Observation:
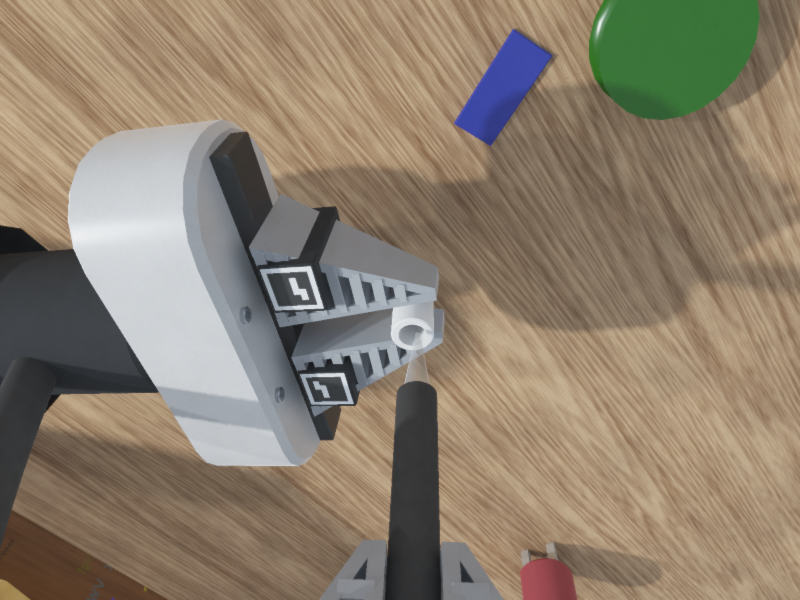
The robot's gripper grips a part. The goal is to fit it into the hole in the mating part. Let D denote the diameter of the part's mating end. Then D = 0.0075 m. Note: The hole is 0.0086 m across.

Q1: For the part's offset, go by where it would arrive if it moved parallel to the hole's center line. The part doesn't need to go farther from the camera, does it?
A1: Yes, it does.
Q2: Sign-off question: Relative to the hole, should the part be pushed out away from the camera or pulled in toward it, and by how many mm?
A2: Out away from the camera, 2 mm
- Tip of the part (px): [417, 334]
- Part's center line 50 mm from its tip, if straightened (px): [415, 482]
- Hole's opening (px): [412, 335]
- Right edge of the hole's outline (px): [426, 335]
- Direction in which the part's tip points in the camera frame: [0.03, -0.62, 0.79]
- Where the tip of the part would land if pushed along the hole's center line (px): [417, 330]
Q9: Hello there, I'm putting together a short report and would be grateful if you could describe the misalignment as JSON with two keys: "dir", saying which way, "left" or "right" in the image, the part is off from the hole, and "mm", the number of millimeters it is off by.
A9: {"dir": "right", "mm": 2}
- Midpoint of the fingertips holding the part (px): [413, 555]
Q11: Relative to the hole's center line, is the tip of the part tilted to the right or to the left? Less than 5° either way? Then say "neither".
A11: neither
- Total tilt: 0°
